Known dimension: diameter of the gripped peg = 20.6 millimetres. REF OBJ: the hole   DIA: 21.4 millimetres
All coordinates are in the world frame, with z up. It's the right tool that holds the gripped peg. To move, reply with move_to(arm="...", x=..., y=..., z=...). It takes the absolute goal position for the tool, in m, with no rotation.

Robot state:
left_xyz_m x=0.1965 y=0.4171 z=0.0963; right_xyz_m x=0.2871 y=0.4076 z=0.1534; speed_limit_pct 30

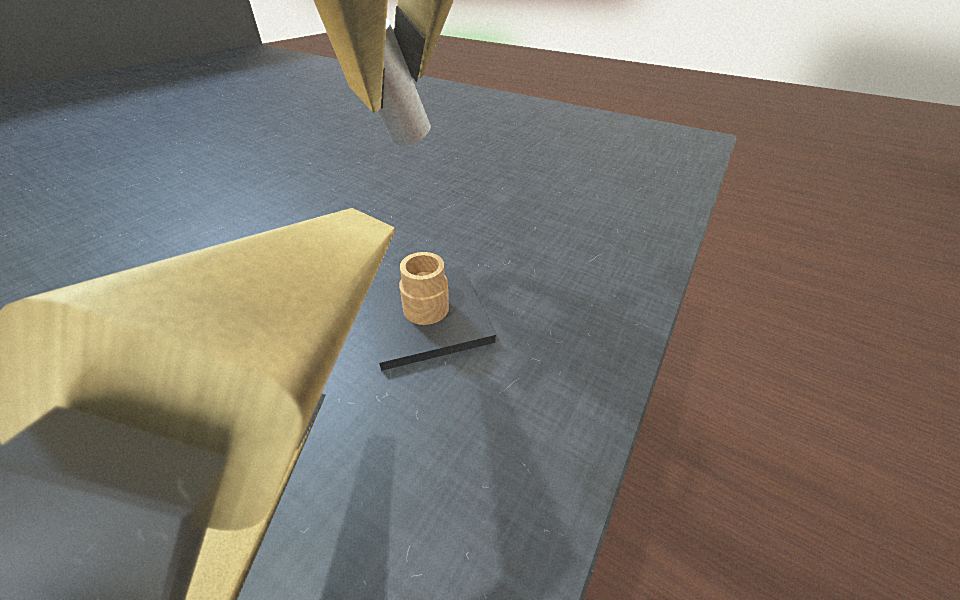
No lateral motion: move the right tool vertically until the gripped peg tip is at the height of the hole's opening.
move_to(arm="right", x=0.2871, y=0.4076, z=0.0703)
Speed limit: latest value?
30%
